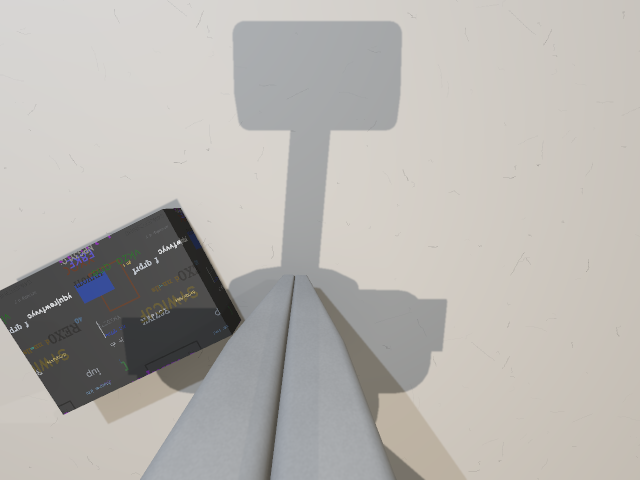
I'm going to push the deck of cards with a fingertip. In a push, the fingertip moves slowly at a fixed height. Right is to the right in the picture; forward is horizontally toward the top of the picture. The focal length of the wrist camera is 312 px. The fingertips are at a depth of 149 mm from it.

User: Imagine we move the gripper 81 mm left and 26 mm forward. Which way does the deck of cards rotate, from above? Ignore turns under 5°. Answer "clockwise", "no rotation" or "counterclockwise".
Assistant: counterclockwise
